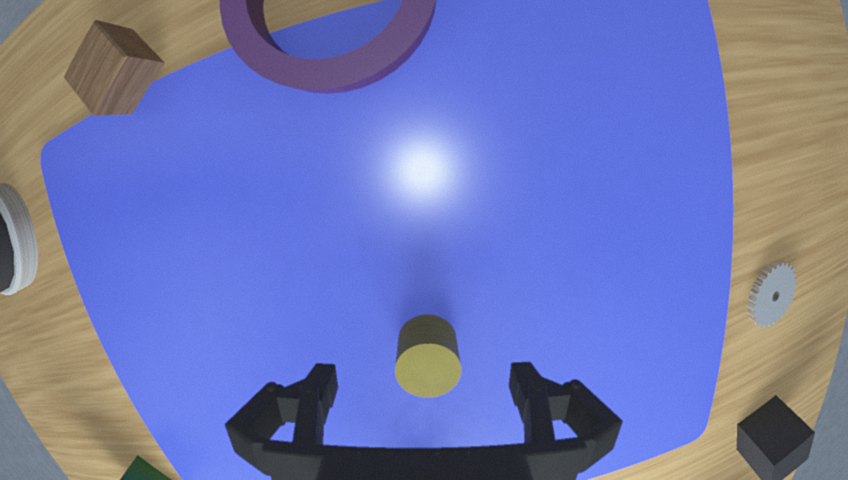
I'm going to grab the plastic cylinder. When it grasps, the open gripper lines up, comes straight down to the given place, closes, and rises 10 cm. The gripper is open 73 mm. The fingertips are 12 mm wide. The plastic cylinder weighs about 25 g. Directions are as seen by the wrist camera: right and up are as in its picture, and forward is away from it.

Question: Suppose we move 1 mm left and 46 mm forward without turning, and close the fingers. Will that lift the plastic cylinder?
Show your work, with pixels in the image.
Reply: Open fingertips: (353, 348) and (490, 347)
Their height above the table: 18 mm
Way in: clear.
The fingers overlap it by 14 mm from their tips.
Width at the pads: 33 mm
Once gripped, the pads press on it head-on.
Weight: about 25 g
Center of mass: (427, 355), 5 mm horizontally from the middle of where it's gripped
The pads can hold that.
Answer: Yes
